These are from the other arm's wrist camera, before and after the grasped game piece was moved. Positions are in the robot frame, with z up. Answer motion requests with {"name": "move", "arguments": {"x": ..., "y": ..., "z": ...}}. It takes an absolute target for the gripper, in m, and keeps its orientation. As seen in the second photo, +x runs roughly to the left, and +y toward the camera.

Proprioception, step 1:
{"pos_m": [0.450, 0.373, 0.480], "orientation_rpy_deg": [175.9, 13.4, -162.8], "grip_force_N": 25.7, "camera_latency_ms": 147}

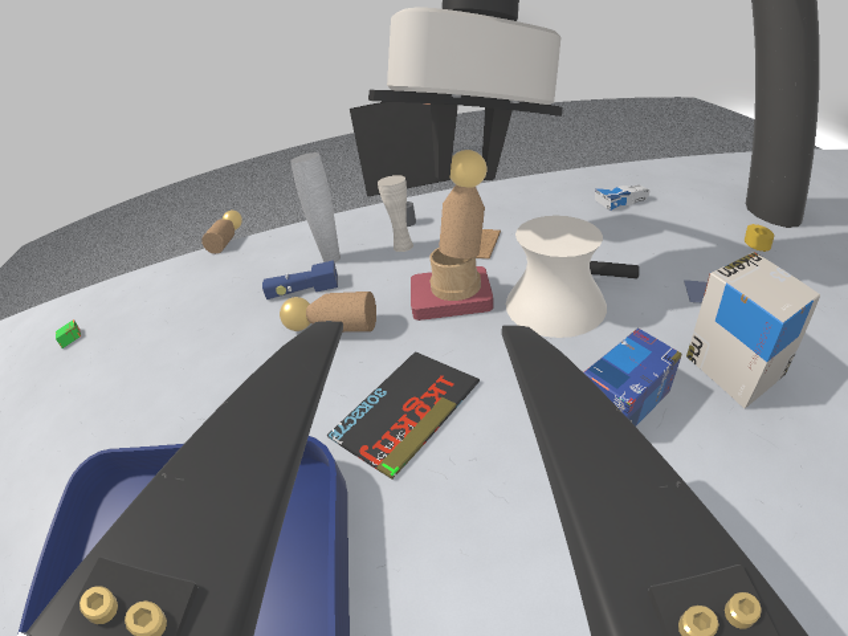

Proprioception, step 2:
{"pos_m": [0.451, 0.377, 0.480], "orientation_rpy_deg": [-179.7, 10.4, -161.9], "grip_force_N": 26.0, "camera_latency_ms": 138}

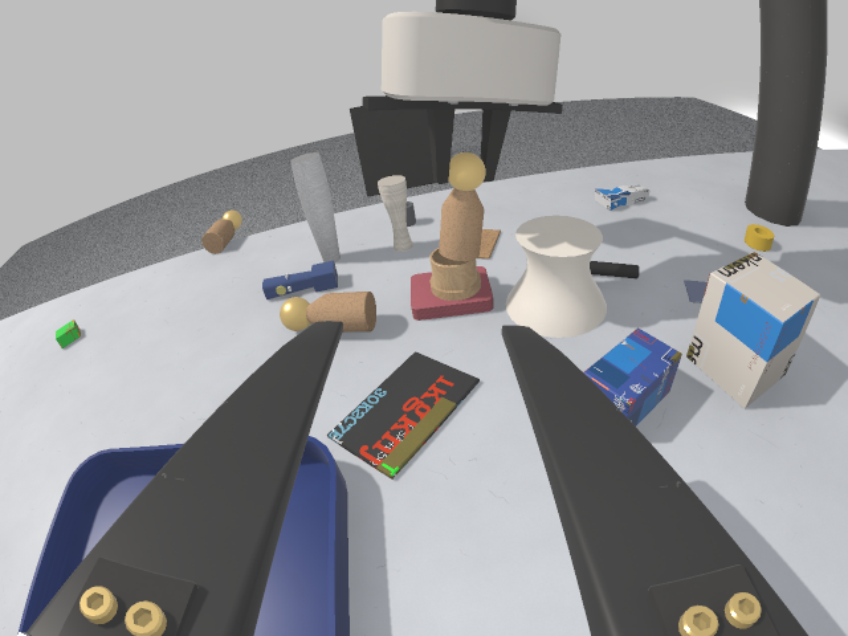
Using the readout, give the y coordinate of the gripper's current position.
0.377 m
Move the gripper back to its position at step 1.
{"name": "move", "arguments": {"x": 0.450, "y": 0.373, "z": 0.480}}
